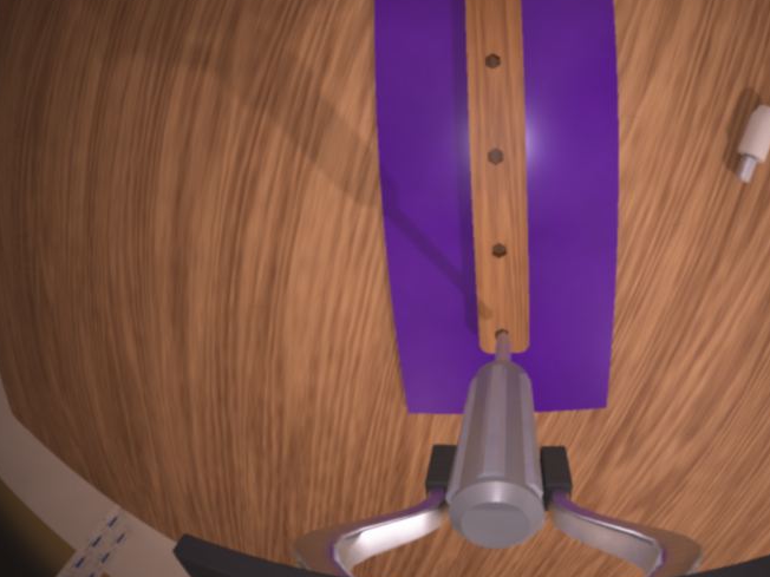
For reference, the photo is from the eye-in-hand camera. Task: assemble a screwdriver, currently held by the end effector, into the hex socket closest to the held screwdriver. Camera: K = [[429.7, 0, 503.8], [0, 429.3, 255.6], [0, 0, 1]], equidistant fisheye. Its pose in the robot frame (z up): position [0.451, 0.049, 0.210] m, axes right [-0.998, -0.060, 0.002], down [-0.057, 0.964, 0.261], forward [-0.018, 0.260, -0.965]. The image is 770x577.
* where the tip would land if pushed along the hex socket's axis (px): (503, 328)
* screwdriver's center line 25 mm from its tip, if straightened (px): (503, 363)
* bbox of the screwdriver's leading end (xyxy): [497, 331, 509, 344]
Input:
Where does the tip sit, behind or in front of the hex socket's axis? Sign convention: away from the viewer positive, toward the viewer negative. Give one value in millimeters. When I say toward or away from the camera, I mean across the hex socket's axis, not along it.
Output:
-3.7
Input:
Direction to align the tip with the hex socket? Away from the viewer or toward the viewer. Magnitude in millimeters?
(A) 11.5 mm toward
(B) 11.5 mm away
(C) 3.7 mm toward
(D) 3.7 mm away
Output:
D
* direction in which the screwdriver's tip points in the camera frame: [0.01, -0.14, 0.99]
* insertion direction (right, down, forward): [0.00, -0.26, 0.97]
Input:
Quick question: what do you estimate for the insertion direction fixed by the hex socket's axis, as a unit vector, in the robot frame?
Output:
[0.00, 0.00, -1.00]
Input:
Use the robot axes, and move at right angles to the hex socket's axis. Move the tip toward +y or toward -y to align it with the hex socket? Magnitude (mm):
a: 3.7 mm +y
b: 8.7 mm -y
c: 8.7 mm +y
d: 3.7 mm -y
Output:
a
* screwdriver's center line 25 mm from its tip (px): (502, 357)
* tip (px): (503, 338)
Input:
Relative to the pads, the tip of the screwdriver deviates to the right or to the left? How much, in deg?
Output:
1° right
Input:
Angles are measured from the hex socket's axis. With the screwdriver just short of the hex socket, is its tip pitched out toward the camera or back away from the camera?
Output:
Back away from the camera
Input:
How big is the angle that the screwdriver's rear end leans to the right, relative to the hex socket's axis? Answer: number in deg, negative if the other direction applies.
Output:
-1
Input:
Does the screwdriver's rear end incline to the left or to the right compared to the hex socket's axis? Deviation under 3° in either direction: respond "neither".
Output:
neither
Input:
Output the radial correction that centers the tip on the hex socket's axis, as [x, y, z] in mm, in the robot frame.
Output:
[0.6, 3.7, 0.0]
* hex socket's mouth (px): (502, 335)
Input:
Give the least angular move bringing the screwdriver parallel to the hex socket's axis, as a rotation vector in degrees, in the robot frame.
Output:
[-7, -1, 0]
